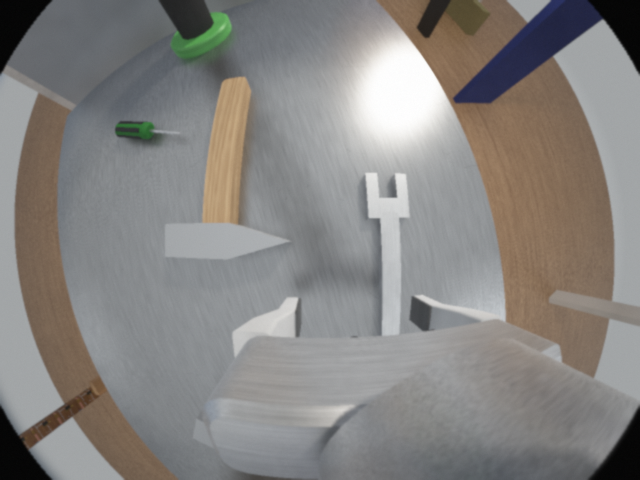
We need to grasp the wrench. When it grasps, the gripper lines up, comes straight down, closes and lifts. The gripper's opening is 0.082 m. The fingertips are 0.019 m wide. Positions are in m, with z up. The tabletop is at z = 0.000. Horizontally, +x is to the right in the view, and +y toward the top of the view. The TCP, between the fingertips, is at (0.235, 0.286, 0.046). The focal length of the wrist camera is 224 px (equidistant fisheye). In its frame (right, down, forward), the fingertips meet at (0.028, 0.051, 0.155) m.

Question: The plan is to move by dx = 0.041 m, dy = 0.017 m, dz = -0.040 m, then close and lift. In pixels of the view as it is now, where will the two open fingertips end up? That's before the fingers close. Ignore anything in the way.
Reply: (350, 277) and (431, 275)

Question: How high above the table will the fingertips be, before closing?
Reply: 0.005 m

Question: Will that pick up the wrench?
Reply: Yes.

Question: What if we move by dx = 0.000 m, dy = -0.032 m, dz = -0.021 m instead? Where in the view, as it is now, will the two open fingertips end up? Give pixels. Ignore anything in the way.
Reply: (303, 338) and (397, 334)

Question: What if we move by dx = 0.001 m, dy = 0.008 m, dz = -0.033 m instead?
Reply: (304, 290) and (396, 289)

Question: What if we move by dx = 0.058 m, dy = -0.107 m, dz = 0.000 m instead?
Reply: (369, 414) and (446, 399)

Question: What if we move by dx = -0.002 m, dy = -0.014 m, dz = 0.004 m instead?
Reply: (298, 329) and (407, 326)
